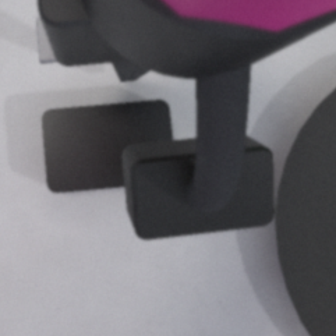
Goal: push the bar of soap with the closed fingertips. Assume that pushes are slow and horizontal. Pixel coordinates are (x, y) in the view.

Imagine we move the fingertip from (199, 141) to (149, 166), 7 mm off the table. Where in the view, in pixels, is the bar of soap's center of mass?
(108, 145)

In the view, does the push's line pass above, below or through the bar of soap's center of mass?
Below it

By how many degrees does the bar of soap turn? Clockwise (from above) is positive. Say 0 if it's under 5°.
13
